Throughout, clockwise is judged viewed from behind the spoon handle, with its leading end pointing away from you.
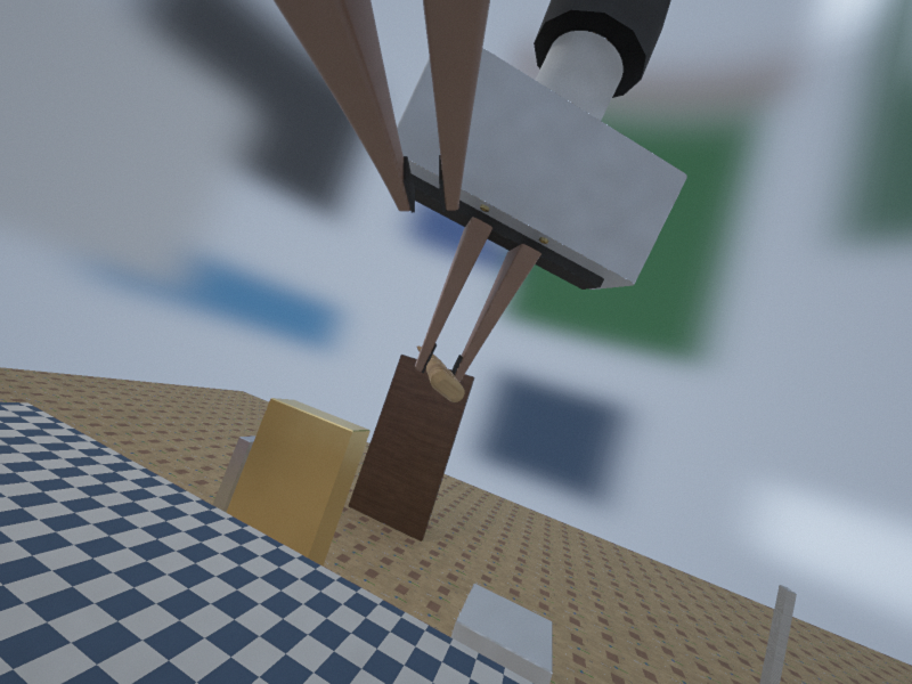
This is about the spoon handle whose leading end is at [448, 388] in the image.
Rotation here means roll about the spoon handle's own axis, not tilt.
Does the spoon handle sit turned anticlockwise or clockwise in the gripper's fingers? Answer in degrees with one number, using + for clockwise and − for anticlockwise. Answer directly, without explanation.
-14
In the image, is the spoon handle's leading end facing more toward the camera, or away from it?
Toward
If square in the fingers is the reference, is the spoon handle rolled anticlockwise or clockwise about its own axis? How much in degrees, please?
Anticlockwise, 14°
